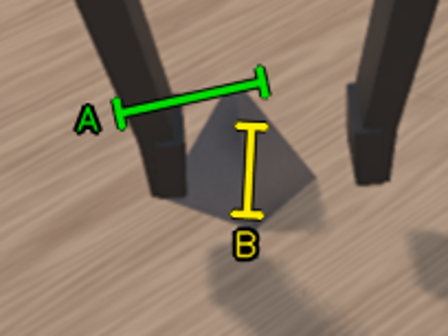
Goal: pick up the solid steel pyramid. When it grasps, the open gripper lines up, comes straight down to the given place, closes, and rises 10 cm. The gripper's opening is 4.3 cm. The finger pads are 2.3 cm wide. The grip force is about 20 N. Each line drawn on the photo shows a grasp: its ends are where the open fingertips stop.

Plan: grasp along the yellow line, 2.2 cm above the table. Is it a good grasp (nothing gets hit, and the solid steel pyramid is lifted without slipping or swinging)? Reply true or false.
false
